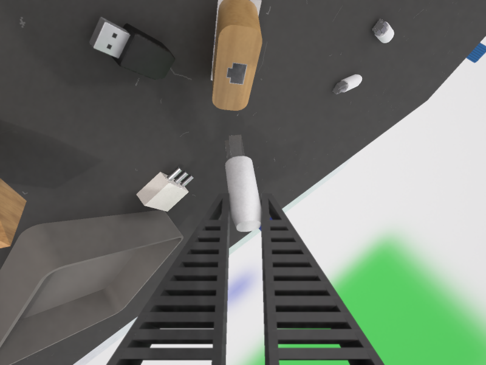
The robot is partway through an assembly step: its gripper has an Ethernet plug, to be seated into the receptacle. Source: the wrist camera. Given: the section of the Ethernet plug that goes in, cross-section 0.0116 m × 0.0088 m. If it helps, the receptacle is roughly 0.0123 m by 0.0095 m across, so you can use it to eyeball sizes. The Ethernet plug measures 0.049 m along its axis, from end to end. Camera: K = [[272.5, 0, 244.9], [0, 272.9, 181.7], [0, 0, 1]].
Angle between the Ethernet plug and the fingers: 8°
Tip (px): (235, 142)
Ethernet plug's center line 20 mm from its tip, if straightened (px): (236, 172)
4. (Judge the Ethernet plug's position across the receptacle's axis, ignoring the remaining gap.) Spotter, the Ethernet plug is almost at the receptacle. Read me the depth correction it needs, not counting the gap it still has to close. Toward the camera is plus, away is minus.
+18 mm
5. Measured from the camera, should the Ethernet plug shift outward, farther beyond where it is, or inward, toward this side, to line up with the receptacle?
Inward
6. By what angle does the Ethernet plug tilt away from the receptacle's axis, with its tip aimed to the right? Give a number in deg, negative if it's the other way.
-5
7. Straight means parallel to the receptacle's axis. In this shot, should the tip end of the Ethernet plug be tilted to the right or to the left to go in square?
It should be tilted to the right.
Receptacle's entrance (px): (238, 73)
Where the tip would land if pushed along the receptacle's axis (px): (233, 100)
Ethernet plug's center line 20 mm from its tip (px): (240, 172)
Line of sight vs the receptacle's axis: 35°
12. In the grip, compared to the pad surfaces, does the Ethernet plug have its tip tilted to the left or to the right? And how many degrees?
8° left
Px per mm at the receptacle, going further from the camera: 1.6
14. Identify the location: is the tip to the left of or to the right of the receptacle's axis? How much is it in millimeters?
4 mm left
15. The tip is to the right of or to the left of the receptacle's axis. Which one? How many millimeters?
4 mm left
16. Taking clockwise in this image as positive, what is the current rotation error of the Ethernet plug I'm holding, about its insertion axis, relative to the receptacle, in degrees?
-10°
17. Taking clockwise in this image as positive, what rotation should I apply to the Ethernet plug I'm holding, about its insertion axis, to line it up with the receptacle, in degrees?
+10°
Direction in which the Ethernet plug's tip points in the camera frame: [-0.14, -0.84, 0.53]
